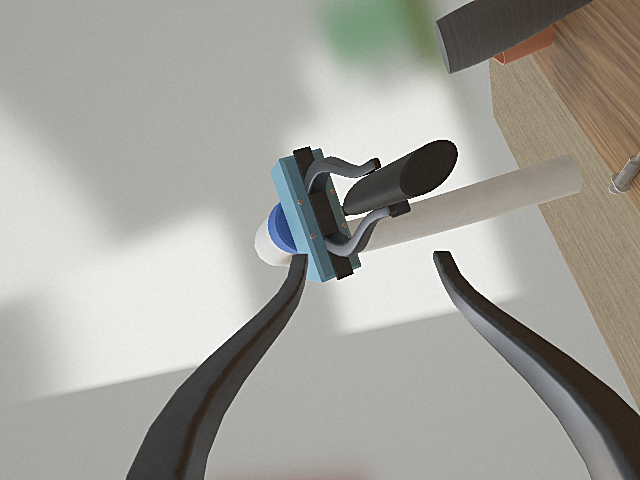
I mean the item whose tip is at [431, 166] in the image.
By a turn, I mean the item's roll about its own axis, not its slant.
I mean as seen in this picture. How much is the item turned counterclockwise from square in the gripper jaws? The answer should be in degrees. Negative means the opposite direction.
18.3

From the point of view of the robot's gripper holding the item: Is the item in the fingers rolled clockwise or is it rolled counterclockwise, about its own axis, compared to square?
clockwise
